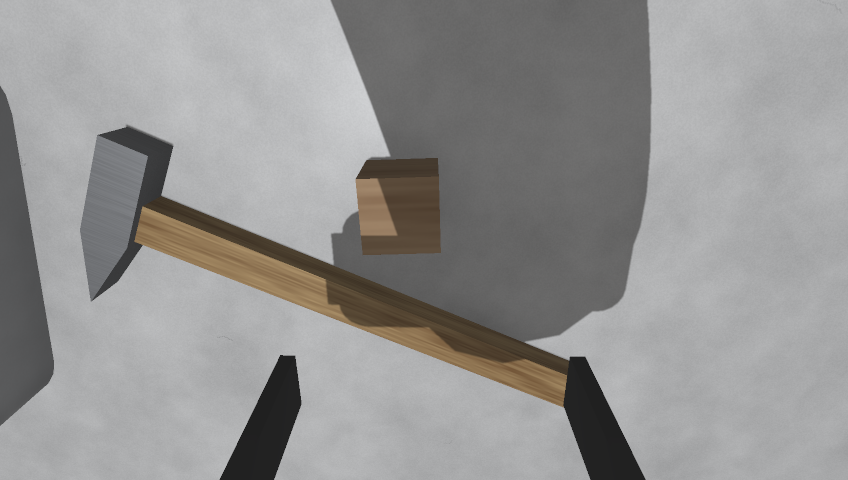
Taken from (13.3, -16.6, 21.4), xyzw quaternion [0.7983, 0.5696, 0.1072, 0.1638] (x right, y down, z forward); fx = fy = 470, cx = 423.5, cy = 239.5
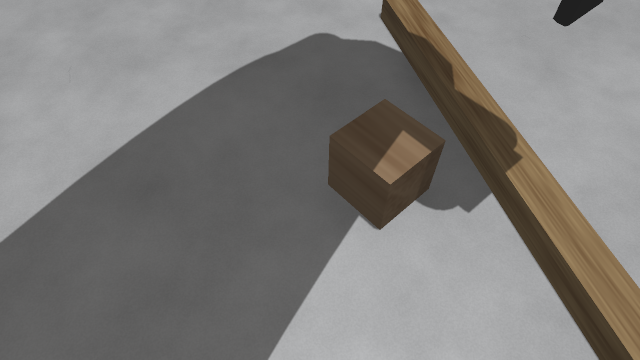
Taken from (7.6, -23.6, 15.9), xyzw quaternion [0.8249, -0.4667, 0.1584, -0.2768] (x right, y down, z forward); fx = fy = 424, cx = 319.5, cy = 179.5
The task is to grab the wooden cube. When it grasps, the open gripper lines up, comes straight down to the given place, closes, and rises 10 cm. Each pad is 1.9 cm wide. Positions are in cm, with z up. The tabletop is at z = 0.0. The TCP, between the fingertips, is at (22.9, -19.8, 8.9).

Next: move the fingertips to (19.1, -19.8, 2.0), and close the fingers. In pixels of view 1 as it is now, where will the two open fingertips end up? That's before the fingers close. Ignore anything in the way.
(304, 206) and (504, 206)

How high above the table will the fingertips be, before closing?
2.0 cm

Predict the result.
It's held firmly, and lifts cleanly.

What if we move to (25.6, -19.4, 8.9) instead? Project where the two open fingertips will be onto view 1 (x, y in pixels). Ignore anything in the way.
(341, 434) and (593, 435)

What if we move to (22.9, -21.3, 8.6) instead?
(260, 384) and (518, 385)

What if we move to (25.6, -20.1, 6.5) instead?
(336, 393) and (556, 394)

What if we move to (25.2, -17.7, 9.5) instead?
(382, 428) and (650, 430)

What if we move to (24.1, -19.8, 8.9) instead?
(314, 404) and (573, 406)

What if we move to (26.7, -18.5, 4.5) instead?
(388, 371) and (587, 372)

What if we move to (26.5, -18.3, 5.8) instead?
(390, 387) and (602, 388)
